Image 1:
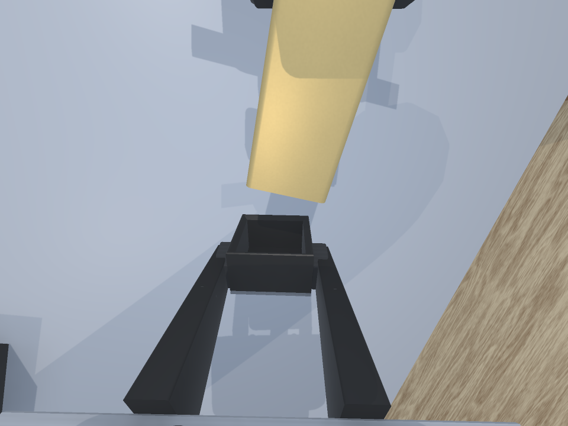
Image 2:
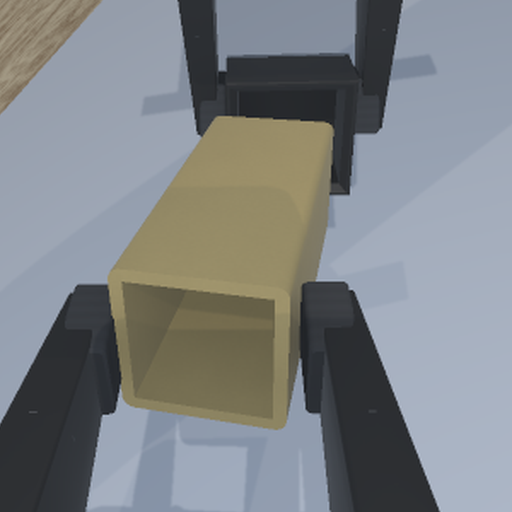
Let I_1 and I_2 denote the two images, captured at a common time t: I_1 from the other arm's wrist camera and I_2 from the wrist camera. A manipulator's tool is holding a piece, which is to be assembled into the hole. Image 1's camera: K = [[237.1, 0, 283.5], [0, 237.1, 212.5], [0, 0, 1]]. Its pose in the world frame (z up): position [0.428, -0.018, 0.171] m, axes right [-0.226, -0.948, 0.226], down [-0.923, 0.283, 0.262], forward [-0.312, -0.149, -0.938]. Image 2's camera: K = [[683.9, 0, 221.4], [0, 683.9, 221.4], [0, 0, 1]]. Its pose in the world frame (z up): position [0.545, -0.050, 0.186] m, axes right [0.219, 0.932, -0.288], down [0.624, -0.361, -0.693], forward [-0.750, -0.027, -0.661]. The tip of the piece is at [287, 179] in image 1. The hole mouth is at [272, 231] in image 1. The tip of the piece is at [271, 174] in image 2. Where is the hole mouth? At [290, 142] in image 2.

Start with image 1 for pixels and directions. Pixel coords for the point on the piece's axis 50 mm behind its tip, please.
[322, 33]

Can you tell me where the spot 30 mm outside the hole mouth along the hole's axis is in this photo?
[272, 171]

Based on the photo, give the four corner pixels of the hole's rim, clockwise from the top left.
[246, 216], [303, 217], [306, 250], [234, 248]

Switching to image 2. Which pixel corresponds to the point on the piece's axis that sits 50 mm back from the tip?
[227, 283]

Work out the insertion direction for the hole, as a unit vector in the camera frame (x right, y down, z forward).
[0.02, -0.55, 0.84]

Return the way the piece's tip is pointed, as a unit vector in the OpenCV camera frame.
[0.23, -0.48, 0.85]

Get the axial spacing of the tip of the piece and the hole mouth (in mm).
28.1 mm

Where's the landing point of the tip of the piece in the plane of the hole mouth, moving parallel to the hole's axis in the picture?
[267, 126]

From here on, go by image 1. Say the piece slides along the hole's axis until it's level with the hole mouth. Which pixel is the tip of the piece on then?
[286, 237]

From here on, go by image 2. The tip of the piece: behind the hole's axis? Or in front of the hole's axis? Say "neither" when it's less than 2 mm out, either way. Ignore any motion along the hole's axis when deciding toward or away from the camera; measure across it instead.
in front

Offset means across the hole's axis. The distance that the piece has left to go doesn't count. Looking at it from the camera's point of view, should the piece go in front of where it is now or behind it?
behind

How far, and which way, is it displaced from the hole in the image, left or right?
6.0 mm left

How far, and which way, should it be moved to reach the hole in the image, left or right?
6.0 mm right

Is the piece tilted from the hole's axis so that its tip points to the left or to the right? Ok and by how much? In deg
right, 11°

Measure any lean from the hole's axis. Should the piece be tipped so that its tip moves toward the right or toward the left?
Its tip should move toward the left.

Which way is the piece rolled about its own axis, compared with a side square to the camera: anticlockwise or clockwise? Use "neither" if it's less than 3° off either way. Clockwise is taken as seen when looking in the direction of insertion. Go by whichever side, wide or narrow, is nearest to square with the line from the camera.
anticlockwise

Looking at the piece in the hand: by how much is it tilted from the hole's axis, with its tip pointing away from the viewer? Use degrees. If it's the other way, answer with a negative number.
5

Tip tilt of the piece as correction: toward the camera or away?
As correction, the tip should be tilted 5° toward the camera.
